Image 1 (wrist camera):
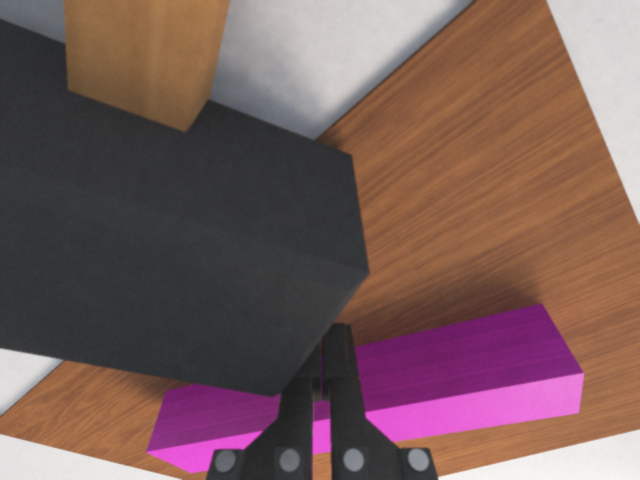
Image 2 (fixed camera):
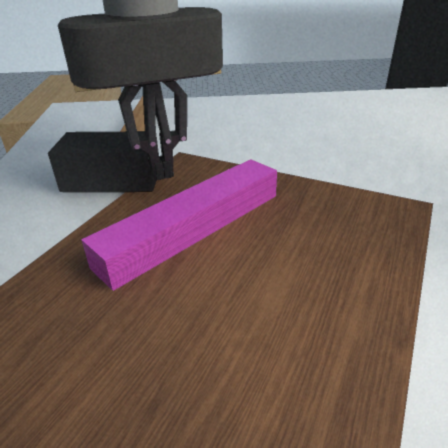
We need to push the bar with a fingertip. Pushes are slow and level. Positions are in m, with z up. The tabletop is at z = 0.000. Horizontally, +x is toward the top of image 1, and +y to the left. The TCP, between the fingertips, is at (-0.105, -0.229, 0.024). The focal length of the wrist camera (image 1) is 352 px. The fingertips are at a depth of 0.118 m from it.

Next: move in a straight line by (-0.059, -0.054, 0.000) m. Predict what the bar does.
It slides, and turns clockwise by about 20° (seen from above).
